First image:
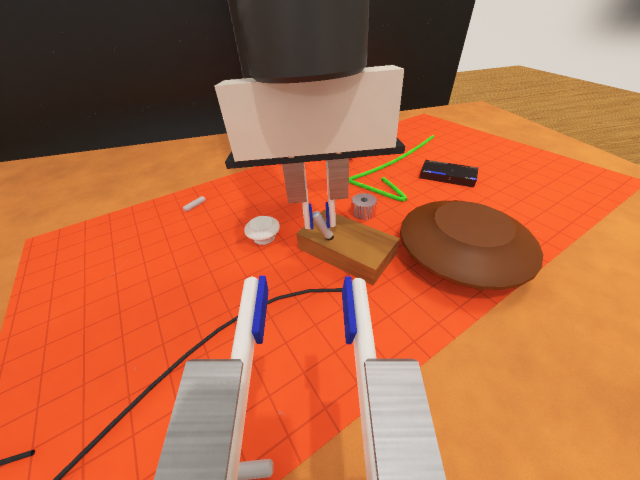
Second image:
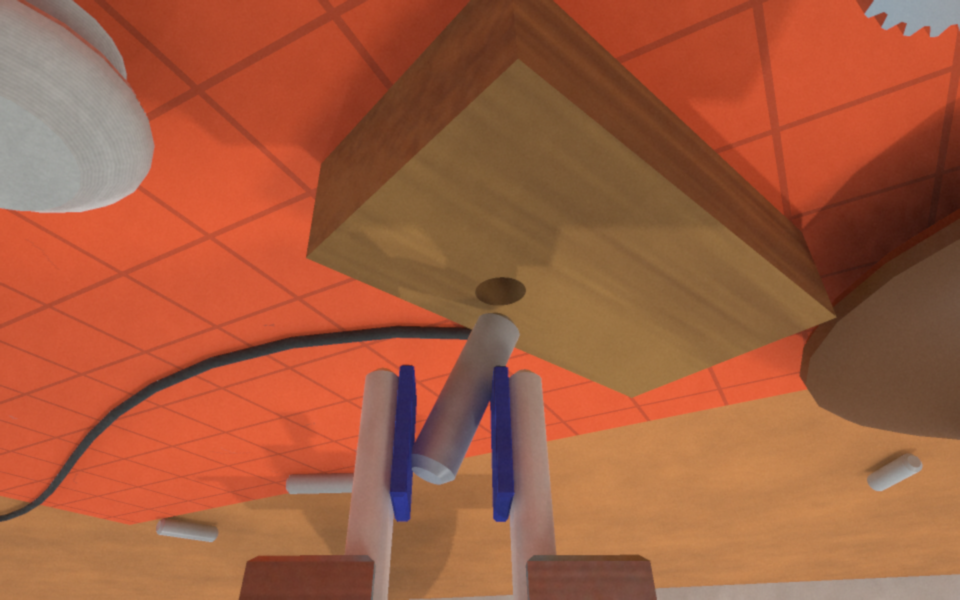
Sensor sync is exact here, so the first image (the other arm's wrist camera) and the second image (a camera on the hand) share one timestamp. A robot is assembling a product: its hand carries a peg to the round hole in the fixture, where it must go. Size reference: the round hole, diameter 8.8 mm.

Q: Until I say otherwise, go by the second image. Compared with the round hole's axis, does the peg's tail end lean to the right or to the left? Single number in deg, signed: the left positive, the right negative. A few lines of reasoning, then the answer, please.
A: Leading end at [501, 321]
20 mm back along its center line: [454, 419]
If it were straight, that would be at [507, 431]
The difference has a component of 52.3 px to the left
At about 6.38 px/mm, that's 52.3 / 6.38 = 8.2 mm
Its tail end leans asin(8.2 / 20) = 24° that way, so its leading end points to the right
Final answer: 24
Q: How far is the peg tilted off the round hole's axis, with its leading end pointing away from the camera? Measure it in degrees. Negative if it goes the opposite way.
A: 4
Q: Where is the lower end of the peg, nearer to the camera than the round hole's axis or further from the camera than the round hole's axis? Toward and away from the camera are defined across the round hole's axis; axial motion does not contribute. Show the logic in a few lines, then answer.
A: The second image: leading end at [501, 321], round hole at [500, 291]
The first image: leading end at [329, 236], round hole at [329, 237]
Let g be the gap along the axis, d the offset away from the second image's camera, and s the offset to the right in the second image
s ≈ -0.1 mm
In the second image it looks 5.2 mm out along the axis: 0.83 g + 0.56 d = 5.2
In the first image it looks 0.7 mm out along the axis: 0.75 g - 0.65 d + 0.11 s = 0.7
Solving: g = 3.9 mm, d = 3.4 mm
Final answer: further
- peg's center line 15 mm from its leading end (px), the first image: [322, 225]
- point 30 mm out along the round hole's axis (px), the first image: [328, 211]
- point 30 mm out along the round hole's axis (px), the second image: [509, 461]
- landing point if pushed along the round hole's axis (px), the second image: [500, 302]
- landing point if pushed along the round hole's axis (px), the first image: [329, 239]
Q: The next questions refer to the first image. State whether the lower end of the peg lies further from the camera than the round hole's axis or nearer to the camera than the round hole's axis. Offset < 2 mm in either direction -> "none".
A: nearer
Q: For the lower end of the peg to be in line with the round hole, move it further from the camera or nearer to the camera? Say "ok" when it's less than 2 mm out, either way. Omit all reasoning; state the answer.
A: further
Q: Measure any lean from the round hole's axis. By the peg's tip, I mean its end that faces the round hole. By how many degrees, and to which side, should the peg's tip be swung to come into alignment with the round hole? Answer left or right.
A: 25 degrees, left
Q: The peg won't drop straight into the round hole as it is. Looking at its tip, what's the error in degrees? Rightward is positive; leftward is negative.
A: +25°
